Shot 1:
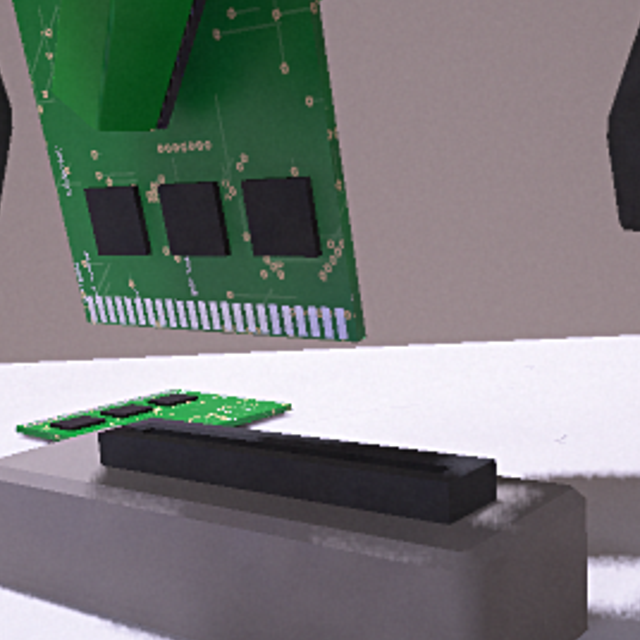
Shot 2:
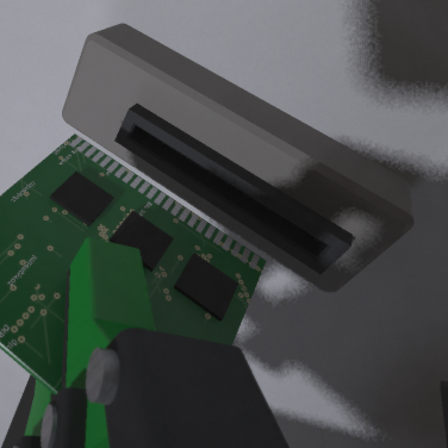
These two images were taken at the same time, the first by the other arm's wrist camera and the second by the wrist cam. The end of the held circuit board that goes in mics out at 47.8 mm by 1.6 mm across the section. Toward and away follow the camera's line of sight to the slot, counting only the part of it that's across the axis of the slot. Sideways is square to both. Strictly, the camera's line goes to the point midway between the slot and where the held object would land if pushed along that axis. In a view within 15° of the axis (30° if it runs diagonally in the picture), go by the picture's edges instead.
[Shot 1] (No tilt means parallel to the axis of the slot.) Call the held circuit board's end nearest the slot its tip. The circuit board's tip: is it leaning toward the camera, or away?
away

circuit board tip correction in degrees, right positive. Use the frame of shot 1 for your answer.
-5

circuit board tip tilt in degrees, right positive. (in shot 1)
5

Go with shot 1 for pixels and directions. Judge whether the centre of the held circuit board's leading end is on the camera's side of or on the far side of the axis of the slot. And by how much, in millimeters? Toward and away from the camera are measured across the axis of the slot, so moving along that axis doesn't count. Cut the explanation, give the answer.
far side, 6.1 mm

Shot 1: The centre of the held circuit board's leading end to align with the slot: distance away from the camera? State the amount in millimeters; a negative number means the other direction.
-6.1

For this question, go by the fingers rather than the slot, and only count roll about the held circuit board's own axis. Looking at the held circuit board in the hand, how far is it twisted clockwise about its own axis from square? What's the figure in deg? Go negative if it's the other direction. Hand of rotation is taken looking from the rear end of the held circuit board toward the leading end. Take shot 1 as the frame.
-3

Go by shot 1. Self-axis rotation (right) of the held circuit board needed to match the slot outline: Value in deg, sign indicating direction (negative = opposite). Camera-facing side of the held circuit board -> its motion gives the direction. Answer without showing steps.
1

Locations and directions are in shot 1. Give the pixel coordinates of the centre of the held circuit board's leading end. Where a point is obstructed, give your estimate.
[212, 330]

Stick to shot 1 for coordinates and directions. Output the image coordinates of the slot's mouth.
[276, 444]

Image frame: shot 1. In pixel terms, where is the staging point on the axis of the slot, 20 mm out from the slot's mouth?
[263, 283]

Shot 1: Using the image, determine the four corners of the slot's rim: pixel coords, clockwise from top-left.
[129, 429], [151, 423], [457, 462], [438, 471]

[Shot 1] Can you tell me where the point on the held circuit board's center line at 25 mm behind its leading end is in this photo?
[173, 128]

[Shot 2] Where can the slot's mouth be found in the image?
[220, 188]

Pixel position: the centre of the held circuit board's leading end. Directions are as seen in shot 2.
[163, 194]

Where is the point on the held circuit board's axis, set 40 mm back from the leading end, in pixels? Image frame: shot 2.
[50, 344]

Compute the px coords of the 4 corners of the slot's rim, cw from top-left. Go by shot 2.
[134, 125], [327, 246], [316, 257], [128, 137]

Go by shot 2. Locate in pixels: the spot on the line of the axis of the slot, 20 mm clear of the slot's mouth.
[191, 233]

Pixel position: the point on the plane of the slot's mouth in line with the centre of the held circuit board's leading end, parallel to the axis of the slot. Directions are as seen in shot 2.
[186, 167]

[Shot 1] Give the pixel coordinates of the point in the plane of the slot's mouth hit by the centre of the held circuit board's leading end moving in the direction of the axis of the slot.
[221, 437]
